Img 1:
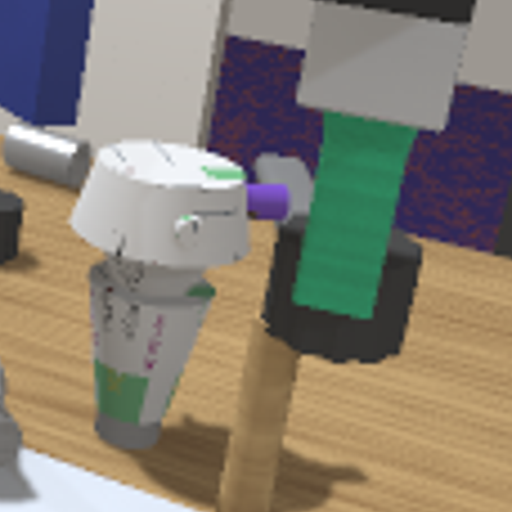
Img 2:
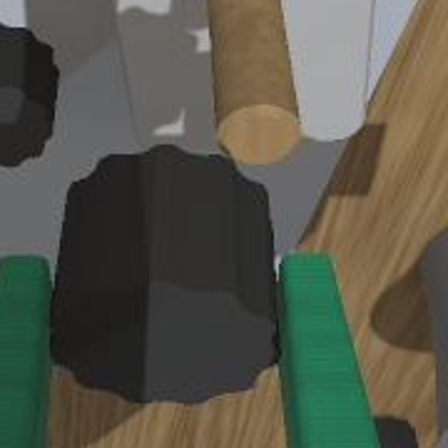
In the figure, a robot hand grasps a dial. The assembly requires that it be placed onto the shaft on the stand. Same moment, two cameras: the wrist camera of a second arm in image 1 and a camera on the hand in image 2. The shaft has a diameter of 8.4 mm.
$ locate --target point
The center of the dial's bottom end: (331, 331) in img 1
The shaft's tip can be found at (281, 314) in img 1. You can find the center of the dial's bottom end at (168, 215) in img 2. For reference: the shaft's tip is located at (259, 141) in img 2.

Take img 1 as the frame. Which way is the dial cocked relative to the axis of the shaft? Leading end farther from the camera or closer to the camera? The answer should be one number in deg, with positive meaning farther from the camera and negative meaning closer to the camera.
+2

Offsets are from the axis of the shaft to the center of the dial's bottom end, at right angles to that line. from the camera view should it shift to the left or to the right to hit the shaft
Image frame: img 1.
to the left

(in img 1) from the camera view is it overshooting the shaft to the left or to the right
to the right

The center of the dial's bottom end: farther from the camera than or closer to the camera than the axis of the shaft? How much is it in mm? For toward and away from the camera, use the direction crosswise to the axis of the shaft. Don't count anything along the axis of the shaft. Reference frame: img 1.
closer, 9.3 mm

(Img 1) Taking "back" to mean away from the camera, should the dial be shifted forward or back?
back
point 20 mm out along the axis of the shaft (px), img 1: (305, 195)
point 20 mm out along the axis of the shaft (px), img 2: (280, 319)
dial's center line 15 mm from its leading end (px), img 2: (162, 346)
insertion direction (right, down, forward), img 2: [0.00, -0.70, 0.71]
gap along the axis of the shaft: 2.6 mm
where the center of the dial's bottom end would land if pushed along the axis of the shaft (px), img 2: (167, 196)
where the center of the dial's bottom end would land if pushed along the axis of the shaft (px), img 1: (328, 347)
